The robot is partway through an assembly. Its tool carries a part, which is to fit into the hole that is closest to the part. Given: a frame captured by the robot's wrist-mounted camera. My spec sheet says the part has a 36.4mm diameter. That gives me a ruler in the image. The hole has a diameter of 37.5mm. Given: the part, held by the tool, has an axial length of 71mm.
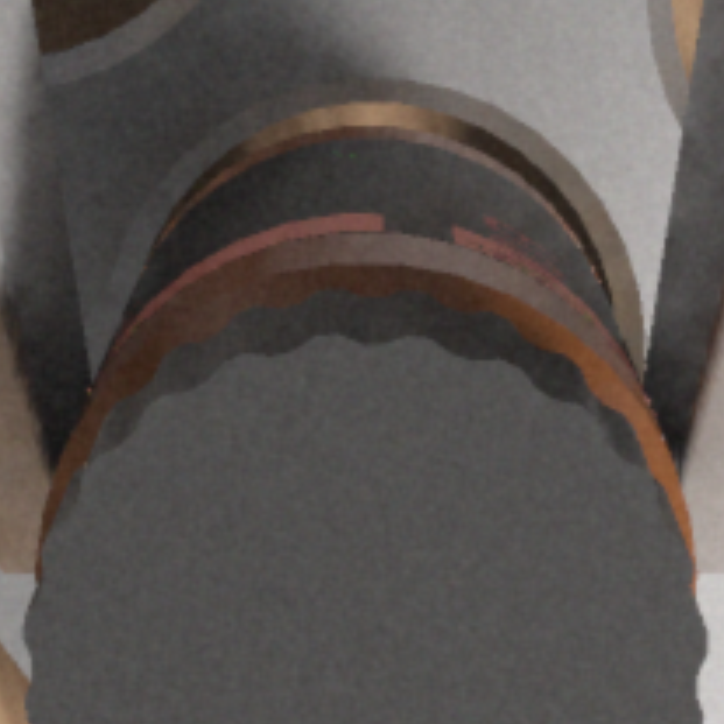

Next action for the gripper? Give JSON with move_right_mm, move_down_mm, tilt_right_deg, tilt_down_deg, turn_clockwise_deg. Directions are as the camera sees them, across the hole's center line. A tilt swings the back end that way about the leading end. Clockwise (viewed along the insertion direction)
{"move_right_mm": 0.4, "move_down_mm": 0.3, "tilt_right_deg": 0, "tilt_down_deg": 0, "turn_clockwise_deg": 0}
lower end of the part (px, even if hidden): (368, 374)
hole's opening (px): (373, 359)
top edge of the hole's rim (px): (373, 106)
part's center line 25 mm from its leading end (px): (367, 456)
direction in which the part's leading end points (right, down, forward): [0.00, -0.39, 0.92]
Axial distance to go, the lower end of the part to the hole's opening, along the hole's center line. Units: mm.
Can't tell exactly from nearly end-on: probably 0 to 18 mm. A side view would settle it.
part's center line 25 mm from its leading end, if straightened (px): (368, 456)
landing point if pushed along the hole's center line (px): (368, 356)
